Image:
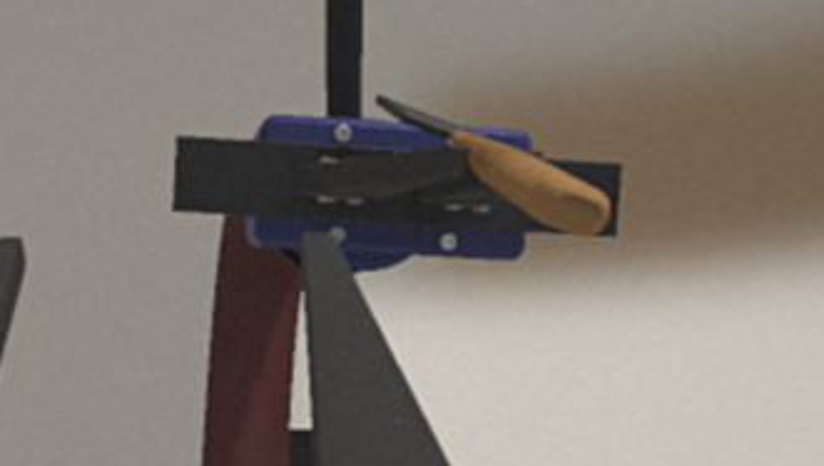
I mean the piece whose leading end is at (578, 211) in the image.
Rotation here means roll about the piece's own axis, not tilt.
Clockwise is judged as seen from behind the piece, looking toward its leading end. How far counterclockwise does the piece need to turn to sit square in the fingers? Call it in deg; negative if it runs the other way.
-17
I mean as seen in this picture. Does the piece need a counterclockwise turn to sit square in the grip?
Yes
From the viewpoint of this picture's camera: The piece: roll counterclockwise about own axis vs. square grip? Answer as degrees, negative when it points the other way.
-17
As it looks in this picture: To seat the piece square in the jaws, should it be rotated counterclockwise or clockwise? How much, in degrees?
Counterclockwise, 17°
